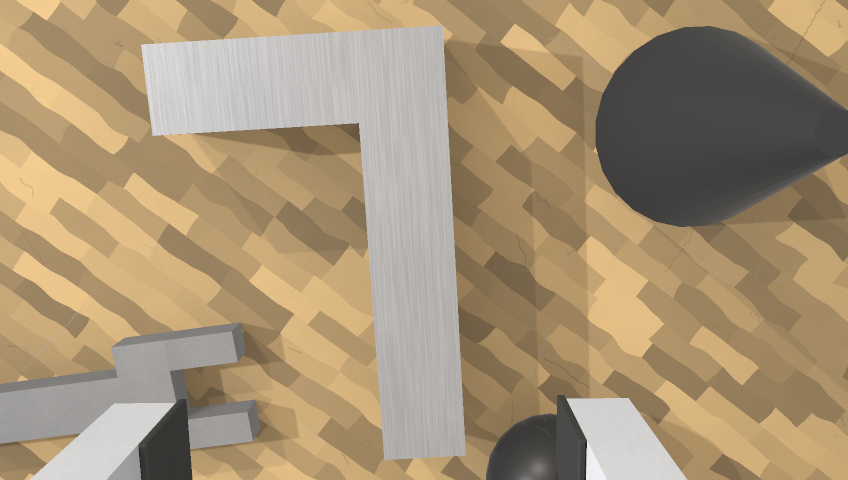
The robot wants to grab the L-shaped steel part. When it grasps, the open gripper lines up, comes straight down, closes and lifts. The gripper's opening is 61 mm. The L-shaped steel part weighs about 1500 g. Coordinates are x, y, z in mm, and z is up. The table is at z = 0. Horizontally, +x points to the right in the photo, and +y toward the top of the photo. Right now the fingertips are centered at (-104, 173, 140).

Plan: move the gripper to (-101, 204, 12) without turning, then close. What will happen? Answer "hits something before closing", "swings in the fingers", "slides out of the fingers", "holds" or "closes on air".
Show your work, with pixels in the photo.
Open fingertips: (320, 188) and (498, 186)
Their height above the table: 12 mm
Way in: clear.
The fingers overlap it by 22 mm from their tips.
Width at the pads: 27 mm
Once gripped, the pads press on it head-on.
Weight: about 1500 g
Center of mass: (367, 196), 14 mm horizontally from the middle of where it's gripped
The pads can hold that.
Answer: holds

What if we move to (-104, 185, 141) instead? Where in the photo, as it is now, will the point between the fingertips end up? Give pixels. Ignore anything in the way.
(371, 380)

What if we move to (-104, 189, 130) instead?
(376, 334)

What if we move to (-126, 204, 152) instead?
(208, 284)

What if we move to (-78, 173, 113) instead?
(506, 383)

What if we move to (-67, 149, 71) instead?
(527, 410)
